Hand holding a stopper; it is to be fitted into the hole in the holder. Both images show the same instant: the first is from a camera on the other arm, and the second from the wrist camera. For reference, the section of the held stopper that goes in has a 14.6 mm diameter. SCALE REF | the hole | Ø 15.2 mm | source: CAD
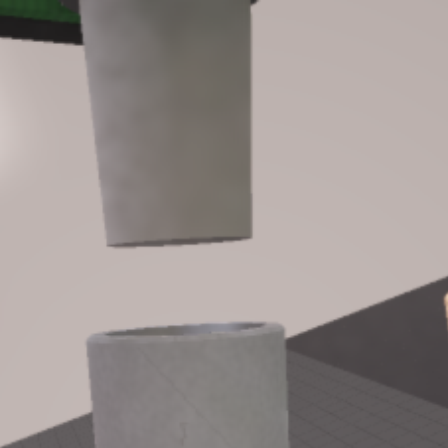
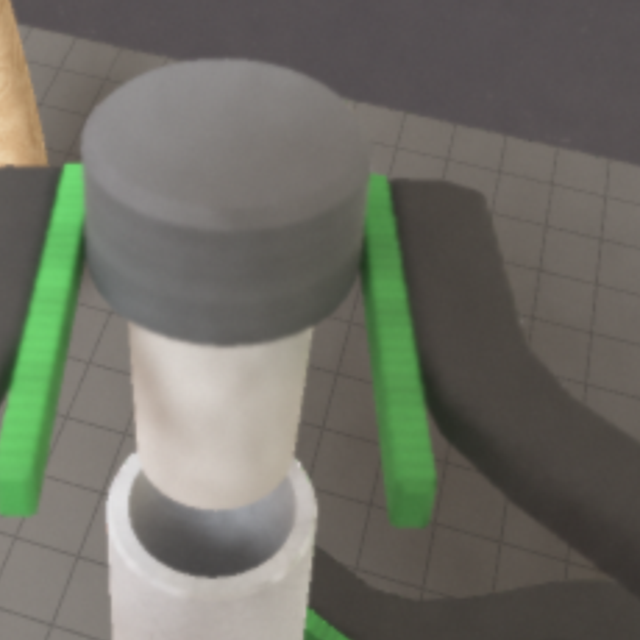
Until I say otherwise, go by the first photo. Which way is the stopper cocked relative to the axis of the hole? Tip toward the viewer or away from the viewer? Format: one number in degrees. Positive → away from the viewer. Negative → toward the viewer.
0
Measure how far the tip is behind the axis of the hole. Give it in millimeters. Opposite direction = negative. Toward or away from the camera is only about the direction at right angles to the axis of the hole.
-0.2
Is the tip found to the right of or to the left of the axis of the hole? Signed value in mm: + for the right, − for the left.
0.0
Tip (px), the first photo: [179, 242]
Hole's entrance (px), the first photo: [185, 329]
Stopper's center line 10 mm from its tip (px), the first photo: [172, 126]
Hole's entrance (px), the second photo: [212, 502]
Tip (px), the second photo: [216, 443]
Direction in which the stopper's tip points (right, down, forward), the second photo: [-0.04, 0.83, 0.55]
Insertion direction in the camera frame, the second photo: [-0.04, 0.83, 0.55]
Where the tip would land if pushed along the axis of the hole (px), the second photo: [213, 503]
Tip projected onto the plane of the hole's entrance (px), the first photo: [185, 329]
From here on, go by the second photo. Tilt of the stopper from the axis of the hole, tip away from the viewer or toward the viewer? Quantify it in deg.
0°
